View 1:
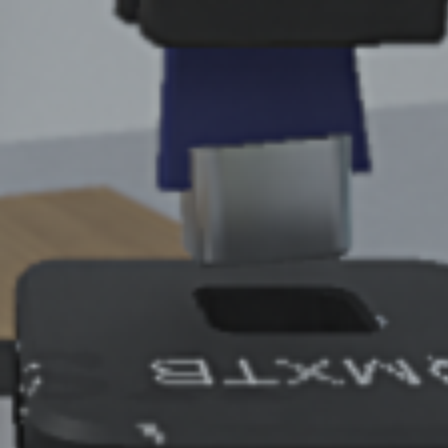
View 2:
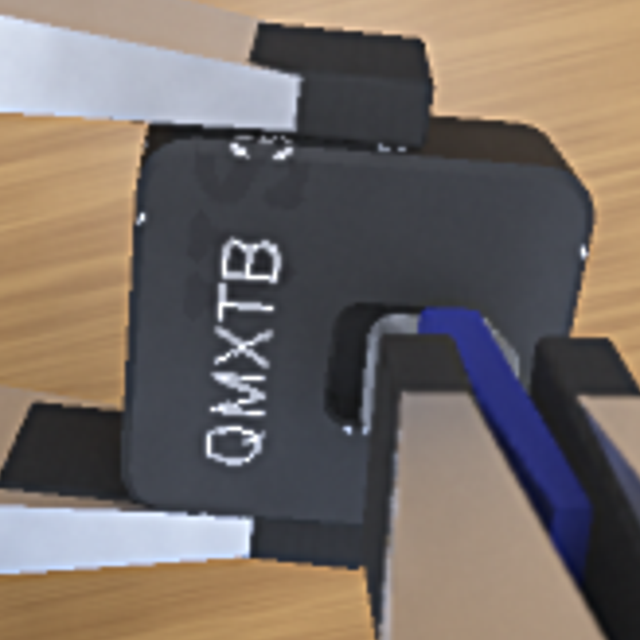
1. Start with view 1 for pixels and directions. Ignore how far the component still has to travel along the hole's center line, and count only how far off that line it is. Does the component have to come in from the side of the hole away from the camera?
Yes
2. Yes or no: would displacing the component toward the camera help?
Yes
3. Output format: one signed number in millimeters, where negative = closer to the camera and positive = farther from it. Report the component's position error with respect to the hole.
1.7
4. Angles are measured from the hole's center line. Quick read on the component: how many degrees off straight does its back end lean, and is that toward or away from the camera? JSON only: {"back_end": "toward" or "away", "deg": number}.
{"back_end": "away", "deg": 5}
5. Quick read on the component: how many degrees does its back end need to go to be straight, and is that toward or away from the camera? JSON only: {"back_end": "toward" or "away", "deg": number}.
{"back_end": "toward", "deg": 5}
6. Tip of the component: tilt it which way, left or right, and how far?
7° to the left
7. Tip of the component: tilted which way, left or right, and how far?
7° to the right
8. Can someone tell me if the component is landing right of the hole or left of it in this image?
It's landing left of it.
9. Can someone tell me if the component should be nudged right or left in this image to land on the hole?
It should be nudged right.
